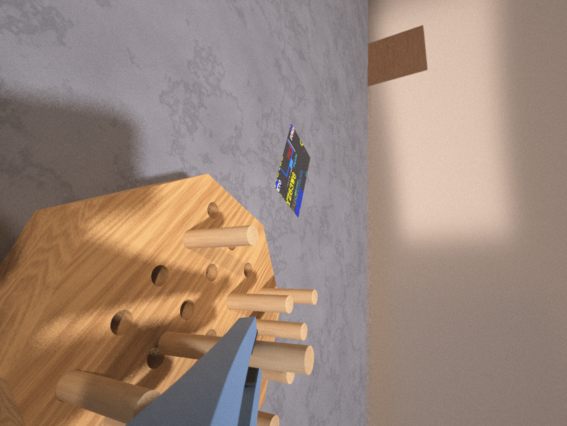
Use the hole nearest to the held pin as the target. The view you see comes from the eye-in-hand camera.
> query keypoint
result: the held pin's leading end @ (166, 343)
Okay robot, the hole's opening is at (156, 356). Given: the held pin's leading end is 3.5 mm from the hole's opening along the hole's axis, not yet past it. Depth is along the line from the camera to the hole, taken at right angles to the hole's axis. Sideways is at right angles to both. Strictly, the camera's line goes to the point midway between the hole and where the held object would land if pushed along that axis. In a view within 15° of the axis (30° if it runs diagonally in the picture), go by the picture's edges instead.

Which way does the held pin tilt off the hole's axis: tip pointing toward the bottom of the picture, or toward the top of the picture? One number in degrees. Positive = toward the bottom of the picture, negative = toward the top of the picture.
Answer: 1
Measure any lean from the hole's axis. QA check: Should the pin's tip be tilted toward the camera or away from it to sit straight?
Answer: The tip should be tilted 3° away from the camera.
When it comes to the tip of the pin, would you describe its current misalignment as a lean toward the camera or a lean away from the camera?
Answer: Toward
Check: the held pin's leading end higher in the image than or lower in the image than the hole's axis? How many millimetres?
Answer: Higher, 5 mm
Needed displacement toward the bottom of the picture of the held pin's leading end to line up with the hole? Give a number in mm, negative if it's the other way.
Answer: 5
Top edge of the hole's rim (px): (160, 344)
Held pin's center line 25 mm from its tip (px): (223, 349)
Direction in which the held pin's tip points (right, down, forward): [-0.91, 0.09, 0.41]
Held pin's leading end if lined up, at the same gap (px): (163, 357)
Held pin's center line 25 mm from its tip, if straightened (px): (220, 351)
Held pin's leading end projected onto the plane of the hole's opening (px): (159, 342)
